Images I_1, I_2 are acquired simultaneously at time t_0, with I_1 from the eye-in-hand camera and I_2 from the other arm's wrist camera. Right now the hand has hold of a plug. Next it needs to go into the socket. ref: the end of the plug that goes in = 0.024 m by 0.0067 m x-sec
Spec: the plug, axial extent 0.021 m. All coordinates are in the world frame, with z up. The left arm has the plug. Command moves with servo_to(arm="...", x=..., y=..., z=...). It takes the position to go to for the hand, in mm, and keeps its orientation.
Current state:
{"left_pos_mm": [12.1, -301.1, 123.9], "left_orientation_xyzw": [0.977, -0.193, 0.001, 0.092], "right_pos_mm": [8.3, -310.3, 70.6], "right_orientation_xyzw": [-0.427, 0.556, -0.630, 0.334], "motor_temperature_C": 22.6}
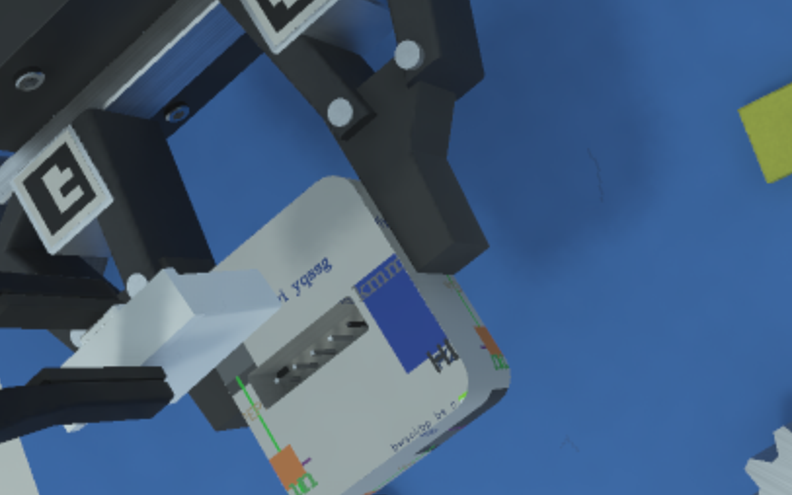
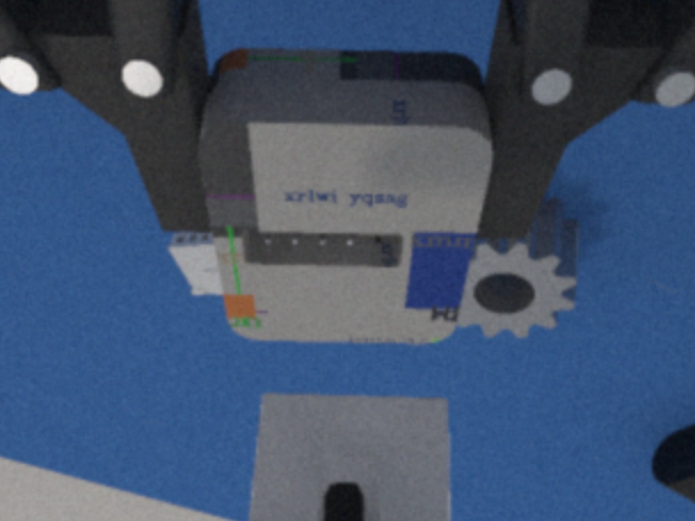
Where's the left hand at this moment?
[12.1, -301.1, 123.9]
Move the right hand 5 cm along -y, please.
servo_to(arm="right", x=8.3, y=-360.3, z=70.6)
